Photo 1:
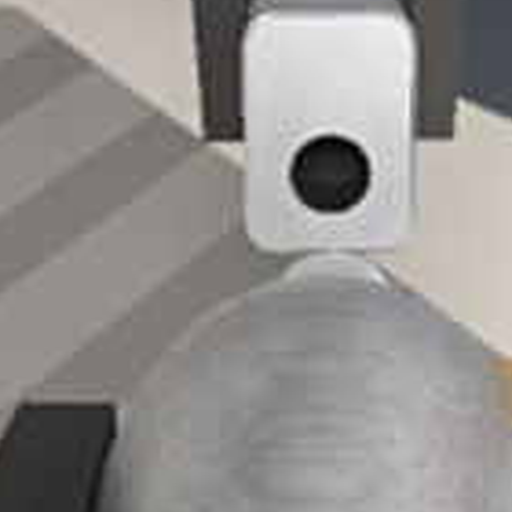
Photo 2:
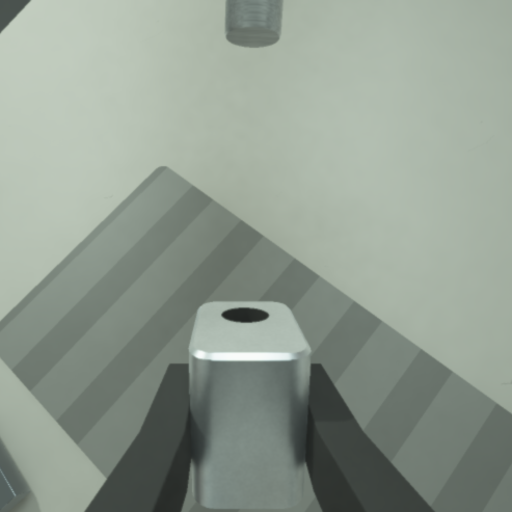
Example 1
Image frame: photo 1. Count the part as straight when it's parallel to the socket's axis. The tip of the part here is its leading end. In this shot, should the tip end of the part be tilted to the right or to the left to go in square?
It should be tilted to the left.
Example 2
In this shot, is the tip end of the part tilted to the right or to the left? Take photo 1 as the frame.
It's tilted to the right.
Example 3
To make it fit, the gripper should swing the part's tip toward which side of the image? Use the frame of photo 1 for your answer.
Left
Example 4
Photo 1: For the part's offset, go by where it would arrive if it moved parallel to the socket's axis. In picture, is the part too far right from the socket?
No
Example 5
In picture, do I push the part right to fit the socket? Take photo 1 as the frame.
Yes
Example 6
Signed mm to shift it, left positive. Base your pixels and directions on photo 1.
-1 mm
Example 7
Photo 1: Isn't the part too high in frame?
Yes
